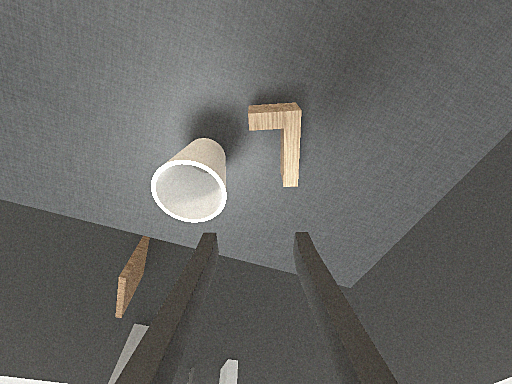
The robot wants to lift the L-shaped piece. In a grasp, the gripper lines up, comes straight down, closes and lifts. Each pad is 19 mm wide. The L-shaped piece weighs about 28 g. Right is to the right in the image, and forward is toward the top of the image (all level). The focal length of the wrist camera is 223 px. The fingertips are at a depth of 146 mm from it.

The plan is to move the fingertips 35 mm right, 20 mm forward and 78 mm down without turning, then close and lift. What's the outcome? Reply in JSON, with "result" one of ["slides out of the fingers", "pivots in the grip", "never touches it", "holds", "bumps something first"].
{"result": "never touches it"}

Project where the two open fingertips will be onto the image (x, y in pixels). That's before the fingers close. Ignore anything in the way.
(266, 163) and (321, 163)

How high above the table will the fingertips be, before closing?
41 mm

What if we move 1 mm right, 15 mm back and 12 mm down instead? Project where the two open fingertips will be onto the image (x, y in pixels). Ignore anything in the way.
(222, 245) and (290, 244)

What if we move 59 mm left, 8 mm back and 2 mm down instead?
(133, 249) and (206, 248)
